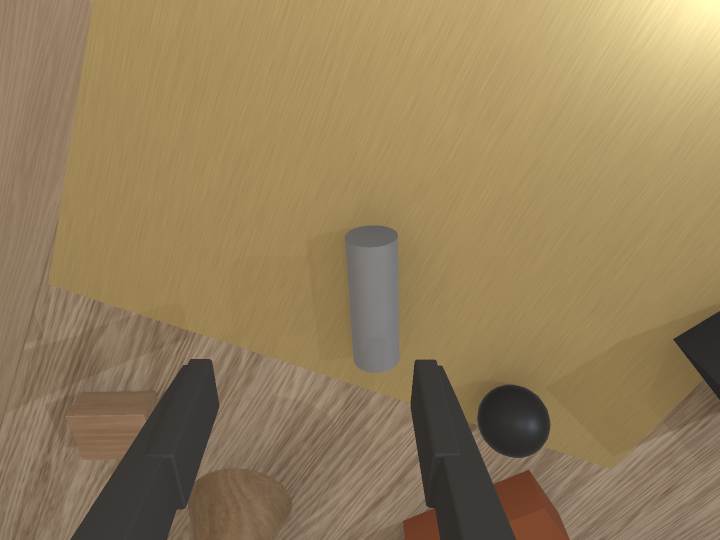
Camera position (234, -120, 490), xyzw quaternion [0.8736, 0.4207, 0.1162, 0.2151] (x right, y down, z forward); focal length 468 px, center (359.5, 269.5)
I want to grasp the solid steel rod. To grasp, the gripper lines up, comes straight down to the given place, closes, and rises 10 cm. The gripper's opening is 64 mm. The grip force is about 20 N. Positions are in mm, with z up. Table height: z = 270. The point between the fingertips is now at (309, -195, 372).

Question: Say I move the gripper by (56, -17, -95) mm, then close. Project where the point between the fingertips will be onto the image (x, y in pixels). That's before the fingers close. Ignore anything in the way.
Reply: (367, 341)

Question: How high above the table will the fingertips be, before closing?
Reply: 7 mm

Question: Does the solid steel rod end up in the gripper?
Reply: Yes

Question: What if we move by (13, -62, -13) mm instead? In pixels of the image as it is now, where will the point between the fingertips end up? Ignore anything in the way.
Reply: (221, 454)

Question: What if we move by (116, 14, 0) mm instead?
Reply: (524, 532)

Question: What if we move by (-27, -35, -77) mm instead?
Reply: (230, 273)

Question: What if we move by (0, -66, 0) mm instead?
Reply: (178, 471)

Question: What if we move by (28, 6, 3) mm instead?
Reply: (380, 430)

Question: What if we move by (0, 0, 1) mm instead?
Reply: (314, 386)

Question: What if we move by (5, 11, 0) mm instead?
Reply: (350, 375)
